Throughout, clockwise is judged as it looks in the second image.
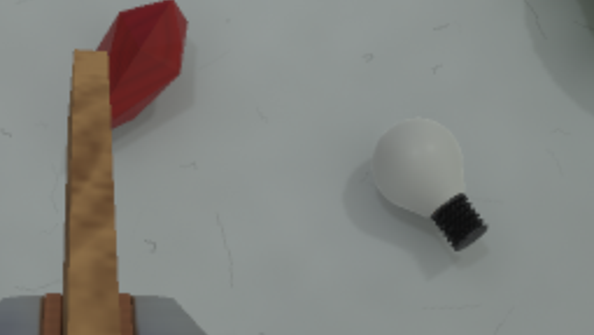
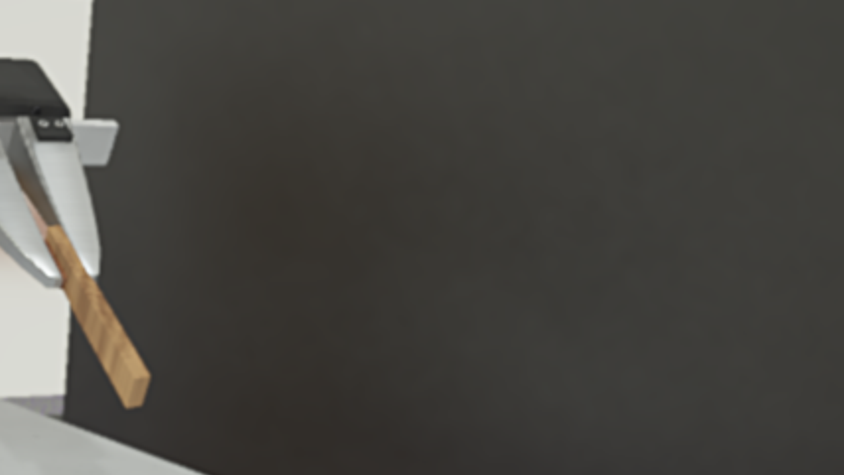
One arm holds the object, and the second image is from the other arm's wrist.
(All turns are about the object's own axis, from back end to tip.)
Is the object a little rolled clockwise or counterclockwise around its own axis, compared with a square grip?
Counterclockwise
